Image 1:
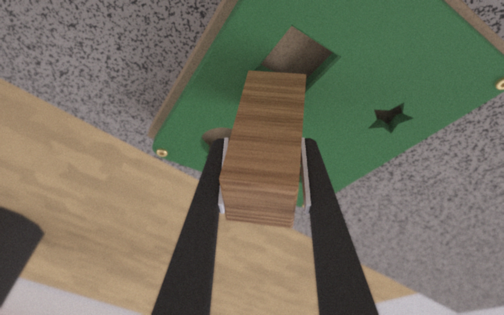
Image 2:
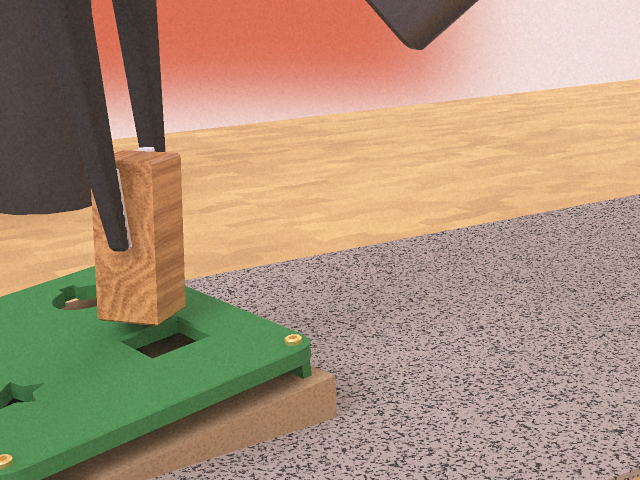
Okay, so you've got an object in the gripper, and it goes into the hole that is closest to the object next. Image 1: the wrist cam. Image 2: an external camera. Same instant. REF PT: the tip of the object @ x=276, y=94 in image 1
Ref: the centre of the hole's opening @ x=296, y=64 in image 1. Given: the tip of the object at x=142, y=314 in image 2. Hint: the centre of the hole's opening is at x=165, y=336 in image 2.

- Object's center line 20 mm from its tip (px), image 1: x=270, y=132
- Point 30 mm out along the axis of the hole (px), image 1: x=302, y=128
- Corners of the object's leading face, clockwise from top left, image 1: x=250, y=71, x=303, y=74, x=299, y=115, x=252, y=111
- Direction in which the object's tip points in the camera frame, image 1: [0.15, -0.74, 0.65]
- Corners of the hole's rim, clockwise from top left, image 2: x=119, y=339, x=176, y=317, x=211, y=334, x=153, y=356
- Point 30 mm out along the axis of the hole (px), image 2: x=149, y=241
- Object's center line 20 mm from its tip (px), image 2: x=139, y=250
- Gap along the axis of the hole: 4.0 mm
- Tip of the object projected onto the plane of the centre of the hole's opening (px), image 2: x=144, y=326
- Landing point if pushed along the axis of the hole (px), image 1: x=276, y=87

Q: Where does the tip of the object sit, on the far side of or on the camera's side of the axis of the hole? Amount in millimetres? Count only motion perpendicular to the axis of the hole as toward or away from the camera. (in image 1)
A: 9.4 mm to the far side

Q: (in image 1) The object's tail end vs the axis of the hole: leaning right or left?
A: Left

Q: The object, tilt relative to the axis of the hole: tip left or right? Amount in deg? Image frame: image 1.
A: 7 degrees right

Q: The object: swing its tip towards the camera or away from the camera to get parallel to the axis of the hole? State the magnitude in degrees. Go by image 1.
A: 5 degrees towards

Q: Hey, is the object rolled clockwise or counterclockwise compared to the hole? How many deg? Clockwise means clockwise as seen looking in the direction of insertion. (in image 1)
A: 34 degrees counterclockwise

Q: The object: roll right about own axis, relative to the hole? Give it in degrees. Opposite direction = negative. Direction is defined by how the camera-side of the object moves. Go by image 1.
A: -34

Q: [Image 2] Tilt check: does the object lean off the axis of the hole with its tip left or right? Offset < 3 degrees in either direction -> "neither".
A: Left

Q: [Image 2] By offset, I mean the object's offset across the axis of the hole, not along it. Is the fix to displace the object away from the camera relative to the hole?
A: No

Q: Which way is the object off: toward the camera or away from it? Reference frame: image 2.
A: Away from the camera, 10.9 mm.
